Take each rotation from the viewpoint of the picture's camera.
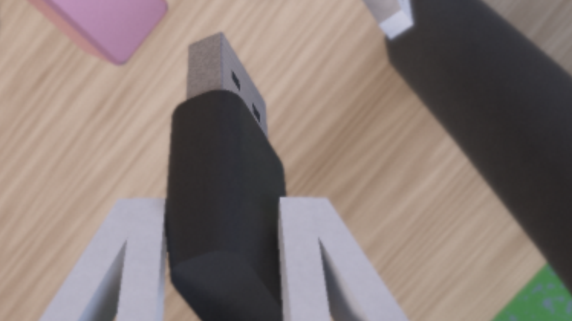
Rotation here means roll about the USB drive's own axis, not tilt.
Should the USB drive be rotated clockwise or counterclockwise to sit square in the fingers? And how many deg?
27 degrees clockwise
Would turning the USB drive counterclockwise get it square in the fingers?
No
